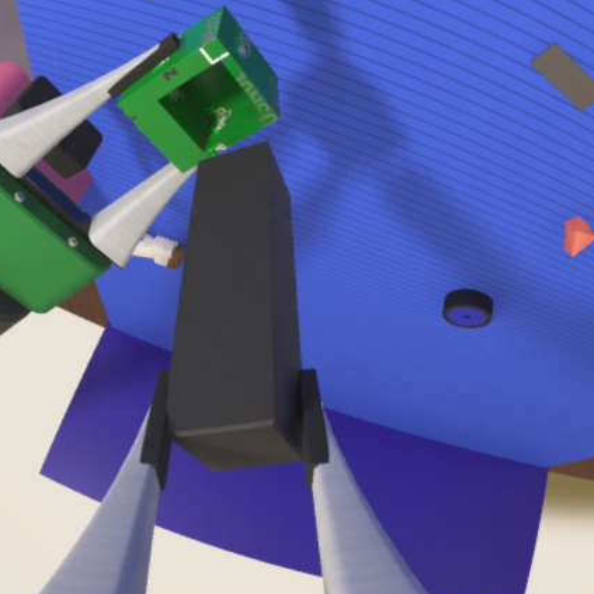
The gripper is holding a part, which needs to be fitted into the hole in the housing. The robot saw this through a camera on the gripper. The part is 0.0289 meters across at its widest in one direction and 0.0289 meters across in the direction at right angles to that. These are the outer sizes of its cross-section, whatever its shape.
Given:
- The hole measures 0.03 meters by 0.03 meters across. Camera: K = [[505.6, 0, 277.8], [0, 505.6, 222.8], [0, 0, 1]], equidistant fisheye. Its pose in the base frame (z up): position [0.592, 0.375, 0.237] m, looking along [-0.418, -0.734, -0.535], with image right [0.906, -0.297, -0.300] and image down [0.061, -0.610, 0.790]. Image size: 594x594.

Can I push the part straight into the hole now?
No. Twist the part 14° counterclockwise, as seen from its tail end. Move the part 1.6 cm left and 2.7 cm closer to the camera. Then push it straight in.
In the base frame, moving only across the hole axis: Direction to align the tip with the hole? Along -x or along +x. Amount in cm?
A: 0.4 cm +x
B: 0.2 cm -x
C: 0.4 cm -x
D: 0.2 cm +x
C
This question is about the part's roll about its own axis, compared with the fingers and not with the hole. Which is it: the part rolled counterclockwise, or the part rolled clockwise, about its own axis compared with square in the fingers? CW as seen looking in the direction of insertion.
counterclockwise
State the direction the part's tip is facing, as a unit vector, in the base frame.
[-0.37, -0.11, -0.92]
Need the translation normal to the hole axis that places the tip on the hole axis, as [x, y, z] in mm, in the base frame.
[-3.9, 31.1, -2.0]
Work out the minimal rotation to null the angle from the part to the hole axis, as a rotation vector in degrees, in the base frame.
[0, 0, 0]
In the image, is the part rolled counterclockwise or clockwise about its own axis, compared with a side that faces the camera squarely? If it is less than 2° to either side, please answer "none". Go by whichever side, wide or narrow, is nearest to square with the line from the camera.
counterclockwise
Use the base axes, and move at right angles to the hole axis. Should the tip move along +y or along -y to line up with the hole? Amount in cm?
+y, 3.1 cm
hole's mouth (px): [211, 108]
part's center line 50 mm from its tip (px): [242, 269]
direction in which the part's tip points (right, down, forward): [-0.03, -0.69, 0.73]
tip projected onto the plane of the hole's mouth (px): [245, 168]
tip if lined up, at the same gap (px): [210, 116]
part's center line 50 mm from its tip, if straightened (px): [241, 269]
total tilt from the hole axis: 0°
